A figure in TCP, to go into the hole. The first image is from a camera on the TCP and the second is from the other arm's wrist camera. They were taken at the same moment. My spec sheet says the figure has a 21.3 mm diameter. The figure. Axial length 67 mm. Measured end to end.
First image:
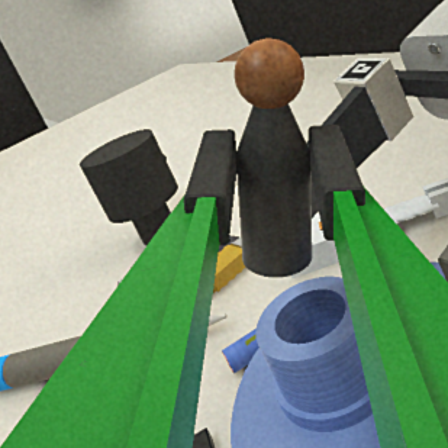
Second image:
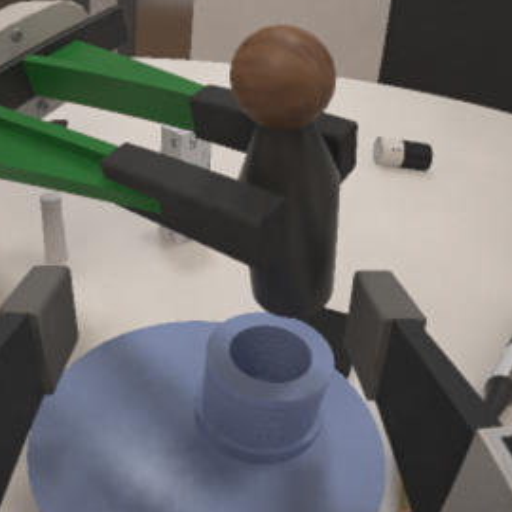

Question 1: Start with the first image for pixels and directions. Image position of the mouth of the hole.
(309, 315)

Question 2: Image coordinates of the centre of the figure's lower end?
(277, 257)

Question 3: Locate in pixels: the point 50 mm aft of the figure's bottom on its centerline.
(270, 100)

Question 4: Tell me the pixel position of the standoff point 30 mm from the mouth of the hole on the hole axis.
(275, 236)

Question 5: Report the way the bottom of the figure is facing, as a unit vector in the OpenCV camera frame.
[0.04, 0.95, 0.32]

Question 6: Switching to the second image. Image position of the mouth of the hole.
(271, 352)

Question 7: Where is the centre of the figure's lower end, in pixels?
(292, 285)

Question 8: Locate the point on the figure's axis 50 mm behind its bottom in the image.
(285, 112)

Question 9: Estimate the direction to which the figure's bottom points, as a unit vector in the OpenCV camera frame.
[0.15, 0.65, 0.75]

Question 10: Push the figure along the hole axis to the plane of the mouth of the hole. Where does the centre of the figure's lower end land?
(278, 350)

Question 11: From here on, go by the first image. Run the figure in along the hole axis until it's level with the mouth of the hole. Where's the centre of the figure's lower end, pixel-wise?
(302, 315)

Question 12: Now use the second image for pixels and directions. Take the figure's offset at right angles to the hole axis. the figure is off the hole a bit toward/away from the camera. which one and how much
away, 1.7 mm

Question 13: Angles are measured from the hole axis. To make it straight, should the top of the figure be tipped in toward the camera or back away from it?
It should be tipped 17 degrees back away from the camera.

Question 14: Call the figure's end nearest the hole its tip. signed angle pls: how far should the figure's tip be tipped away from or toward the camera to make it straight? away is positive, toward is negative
-17°

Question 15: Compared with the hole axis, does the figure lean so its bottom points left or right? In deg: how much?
Right, 8 degrees
